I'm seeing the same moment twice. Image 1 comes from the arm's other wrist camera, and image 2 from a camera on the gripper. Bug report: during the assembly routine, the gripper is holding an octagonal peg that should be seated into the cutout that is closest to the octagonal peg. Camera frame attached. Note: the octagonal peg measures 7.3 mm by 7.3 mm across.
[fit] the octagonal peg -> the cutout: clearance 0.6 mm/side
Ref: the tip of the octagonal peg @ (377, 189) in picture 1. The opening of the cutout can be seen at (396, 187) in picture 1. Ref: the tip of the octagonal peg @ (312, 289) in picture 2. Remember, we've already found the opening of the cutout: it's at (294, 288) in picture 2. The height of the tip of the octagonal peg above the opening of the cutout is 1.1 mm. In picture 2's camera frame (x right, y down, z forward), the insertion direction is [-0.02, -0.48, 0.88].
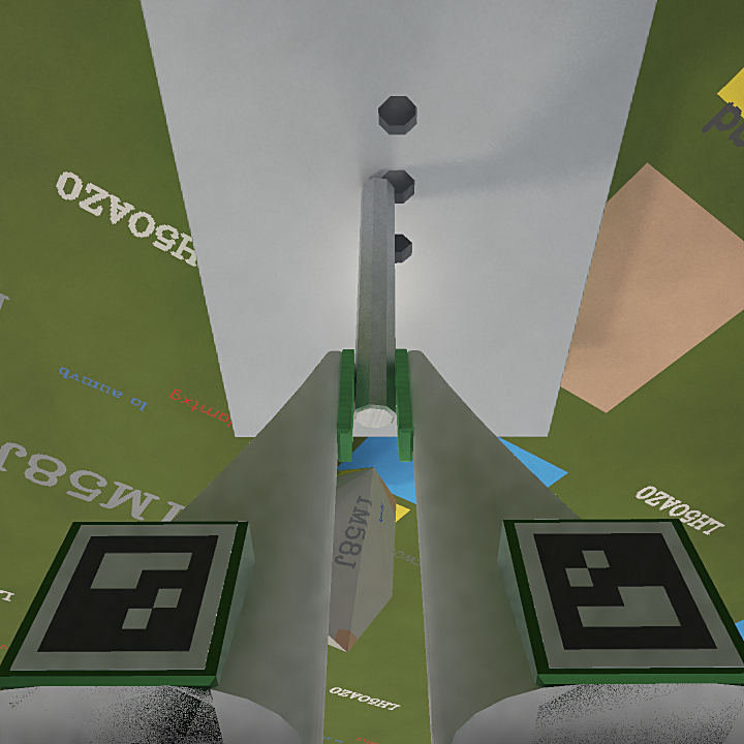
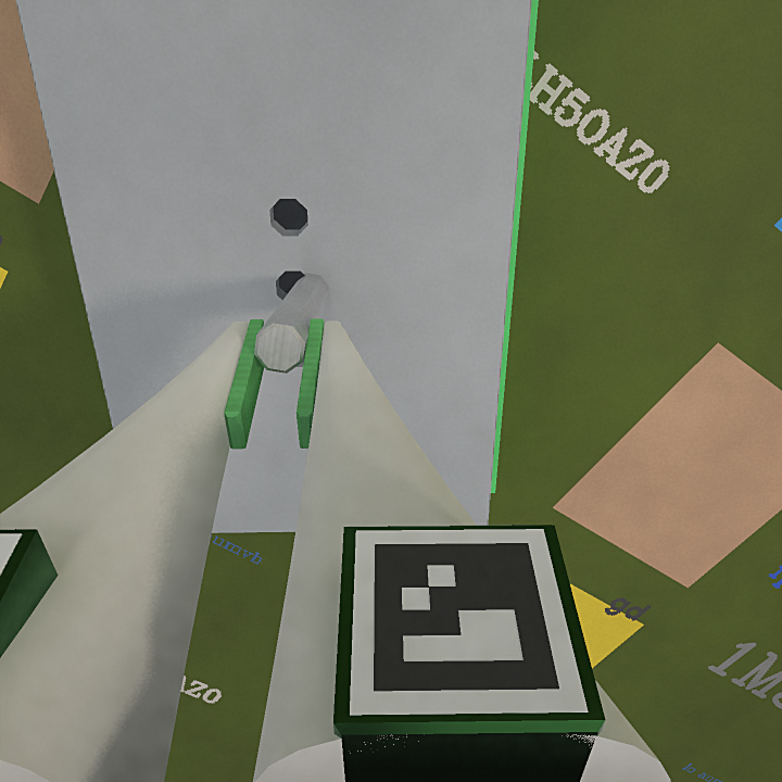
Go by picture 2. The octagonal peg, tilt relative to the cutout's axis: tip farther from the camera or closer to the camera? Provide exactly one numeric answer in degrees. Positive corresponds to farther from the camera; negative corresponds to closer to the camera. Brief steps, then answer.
If it were straight, the octagonal peg would be seen about 21° from end-on
It's seen about 9° from end-on
Its tail end leans 21 - 9 = 12° closer to the camera, so its tip points farther from the camera
Answer: 12
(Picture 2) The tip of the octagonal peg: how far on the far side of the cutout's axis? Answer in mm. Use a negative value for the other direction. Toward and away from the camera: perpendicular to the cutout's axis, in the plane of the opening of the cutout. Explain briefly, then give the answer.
Picture 2: tip at (312, 289), cutout at (294, 288)
Picture 1: tip at (377, 189), cutout at (396, 187)
Let g be the gap along the axis, d the offset away from picture 2's camera, and s the offset to the right in picture 2
s ≈ 4.2 mm
In picture 2 it looks -0.9 mm out along the axis: 0.36 g + 0.93 d - 0.03 s = -0.9
In picture 1 it looks 0.3 mm out along the axis: 0.45 g - 0.84 d - 0.31 s = 0.3
Solving: g = 1.2 mm, d = -1.3 mm
Answer: -1.3
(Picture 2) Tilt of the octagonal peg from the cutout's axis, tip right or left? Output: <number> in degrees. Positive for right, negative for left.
3
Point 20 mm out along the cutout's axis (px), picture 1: (398, 231)
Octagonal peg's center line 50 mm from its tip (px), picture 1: (375, 363)
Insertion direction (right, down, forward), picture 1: [0.01, -0.67, 0.74]
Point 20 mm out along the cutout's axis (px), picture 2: (284, 321)
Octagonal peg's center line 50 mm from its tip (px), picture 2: (288, 332)
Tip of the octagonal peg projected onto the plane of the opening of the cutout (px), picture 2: (312, 287)
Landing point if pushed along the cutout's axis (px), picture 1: (377, 187)
